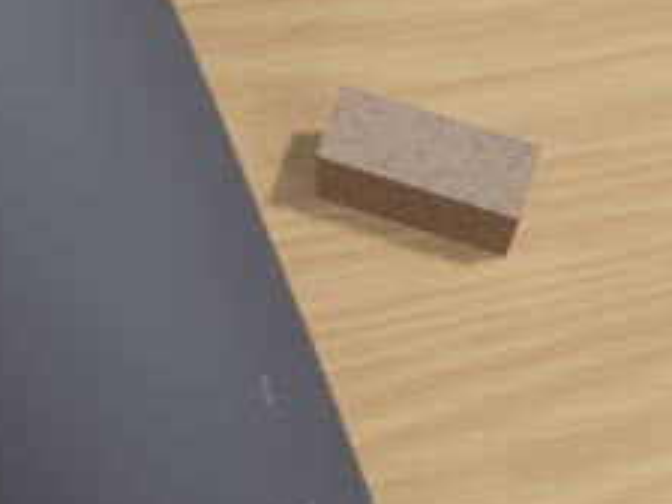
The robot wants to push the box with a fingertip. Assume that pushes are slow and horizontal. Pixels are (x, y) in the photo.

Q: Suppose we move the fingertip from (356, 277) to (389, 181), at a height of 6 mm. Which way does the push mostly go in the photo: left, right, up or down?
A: up

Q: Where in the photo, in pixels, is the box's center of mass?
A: (425, 172)

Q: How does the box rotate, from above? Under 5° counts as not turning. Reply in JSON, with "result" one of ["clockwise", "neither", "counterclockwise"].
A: {"result": "clockwise"}
